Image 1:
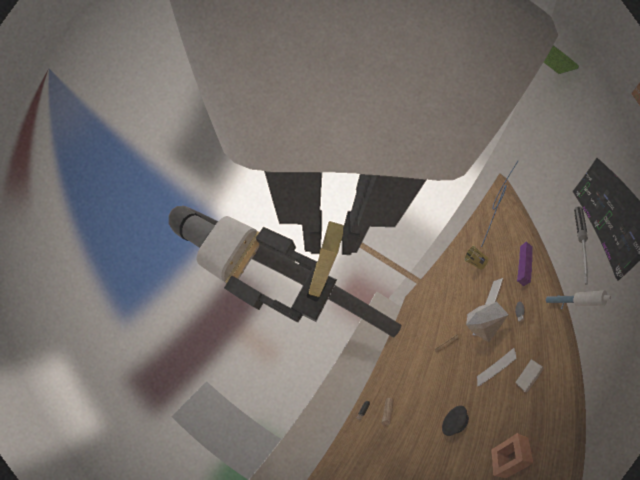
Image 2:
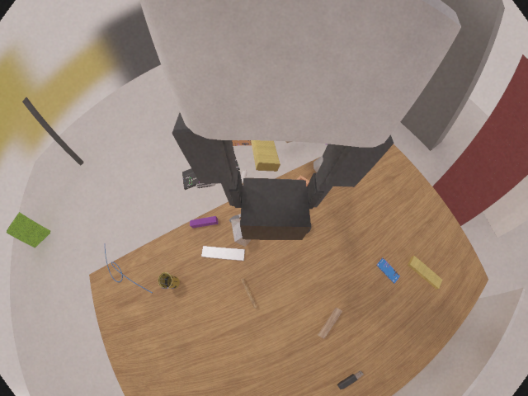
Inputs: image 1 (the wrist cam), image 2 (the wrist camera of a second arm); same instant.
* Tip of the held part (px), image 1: (316, 285)
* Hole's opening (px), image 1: (316, 289)
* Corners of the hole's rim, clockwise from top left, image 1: (316, 277), (327, 282), (317, 302), (305, 296)
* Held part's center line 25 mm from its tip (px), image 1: (319, 277)
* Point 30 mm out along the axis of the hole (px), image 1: (316, 284)
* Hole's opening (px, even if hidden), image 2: (268, 187)
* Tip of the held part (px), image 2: (268, 167)
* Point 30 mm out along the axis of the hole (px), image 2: (268, 164)
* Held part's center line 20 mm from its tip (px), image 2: (265, 153)
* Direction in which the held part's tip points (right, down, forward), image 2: [0.15, 0.84, -0.52]
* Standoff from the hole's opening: 25 mm
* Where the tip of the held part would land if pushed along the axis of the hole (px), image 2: (268, 187)
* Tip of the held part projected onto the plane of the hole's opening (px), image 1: (316, 289)
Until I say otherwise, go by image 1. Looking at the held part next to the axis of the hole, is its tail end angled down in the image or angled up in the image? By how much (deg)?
7.4° up
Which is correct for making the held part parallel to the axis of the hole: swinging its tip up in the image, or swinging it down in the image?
Up
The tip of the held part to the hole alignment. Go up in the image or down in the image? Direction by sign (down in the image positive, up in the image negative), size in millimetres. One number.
0
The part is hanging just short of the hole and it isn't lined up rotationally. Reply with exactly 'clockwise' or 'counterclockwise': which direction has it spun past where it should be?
counterclockwise
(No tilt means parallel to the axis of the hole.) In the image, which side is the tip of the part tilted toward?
Left
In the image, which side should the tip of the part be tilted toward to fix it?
Right
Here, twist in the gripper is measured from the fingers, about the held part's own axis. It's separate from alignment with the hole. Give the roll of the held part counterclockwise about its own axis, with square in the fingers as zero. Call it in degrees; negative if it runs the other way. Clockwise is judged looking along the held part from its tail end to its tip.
-12.8
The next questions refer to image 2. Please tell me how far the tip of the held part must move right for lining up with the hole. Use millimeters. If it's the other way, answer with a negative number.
0
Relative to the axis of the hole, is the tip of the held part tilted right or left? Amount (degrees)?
9.3° right
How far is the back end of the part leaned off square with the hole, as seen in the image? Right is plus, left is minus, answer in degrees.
-9.3°
